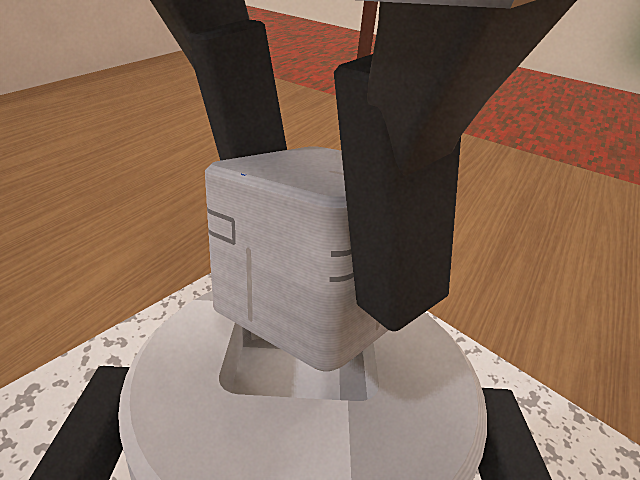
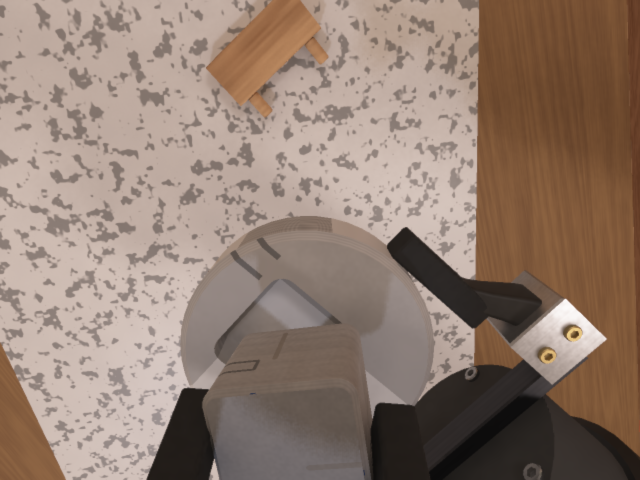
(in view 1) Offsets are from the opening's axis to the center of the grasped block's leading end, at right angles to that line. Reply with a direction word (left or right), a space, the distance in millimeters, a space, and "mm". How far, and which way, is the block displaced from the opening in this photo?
right 2.2 mm
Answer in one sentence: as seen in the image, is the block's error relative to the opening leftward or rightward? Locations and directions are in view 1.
Its error is rightward.
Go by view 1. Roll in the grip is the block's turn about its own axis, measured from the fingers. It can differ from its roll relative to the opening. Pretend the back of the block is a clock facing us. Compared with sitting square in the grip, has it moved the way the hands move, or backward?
It has moved backward, 14°.
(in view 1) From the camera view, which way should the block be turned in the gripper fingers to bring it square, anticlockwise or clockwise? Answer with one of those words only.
clockwise
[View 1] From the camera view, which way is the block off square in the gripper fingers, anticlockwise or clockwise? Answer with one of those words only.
anticlockwise
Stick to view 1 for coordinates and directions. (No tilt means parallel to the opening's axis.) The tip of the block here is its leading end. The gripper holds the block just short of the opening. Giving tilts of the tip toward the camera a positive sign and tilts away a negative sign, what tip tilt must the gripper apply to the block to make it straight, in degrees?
-7°
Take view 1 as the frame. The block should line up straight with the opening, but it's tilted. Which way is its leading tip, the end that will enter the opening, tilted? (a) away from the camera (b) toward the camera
b
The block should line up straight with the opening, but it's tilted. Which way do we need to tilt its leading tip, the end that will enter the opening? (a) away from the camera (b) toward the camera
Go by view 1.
a
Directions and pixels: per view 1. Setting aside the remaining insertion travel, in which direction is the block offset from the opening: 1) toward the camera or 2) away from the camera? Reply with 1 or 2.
1
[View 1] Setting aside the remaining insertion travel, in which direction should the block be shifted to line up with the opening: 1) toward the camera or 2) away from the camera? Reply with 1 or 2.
2
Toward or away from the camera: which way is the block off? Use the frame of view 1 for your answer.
Toward the camera
